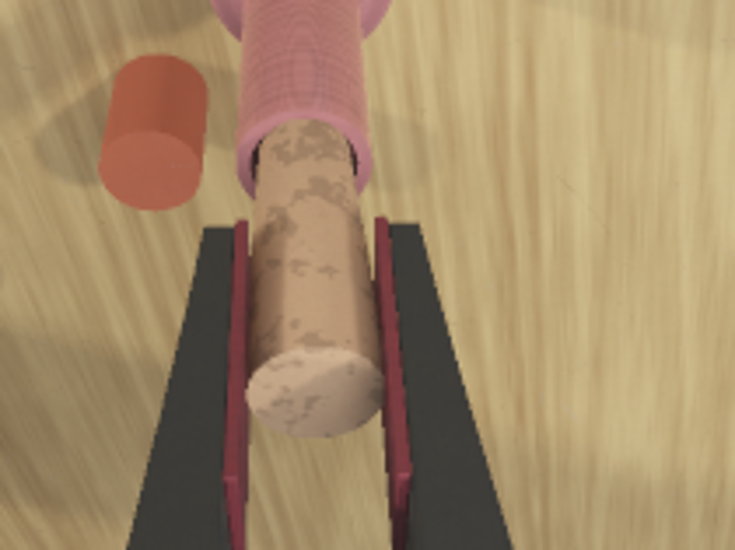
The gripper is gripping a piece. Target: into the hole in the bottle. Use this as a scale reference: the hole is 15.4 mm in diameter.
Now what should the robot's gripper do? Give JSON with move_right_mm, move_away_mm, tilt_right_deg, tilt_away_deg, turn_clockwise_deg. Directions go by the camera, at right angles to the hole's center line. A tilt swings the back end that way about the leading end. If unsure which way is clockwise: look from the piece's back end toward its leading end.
{"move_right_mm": -0.1, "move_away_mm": 2.1, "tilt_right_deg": -1, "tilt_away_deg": 0, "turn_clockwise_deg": 0}
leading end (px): (304, 155)
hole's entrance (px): (304, 165)
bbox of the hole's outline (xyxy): [250, 122, 357, 206]
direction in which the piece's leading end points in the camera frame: [-0.05, -0.68, 0.73]
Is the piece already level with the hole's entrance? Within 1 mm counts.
yes
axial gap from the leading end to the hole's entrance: 0 mm
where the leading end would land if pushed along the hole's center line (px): (304, 153)
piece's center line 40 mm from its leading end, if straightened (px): (307, 367)
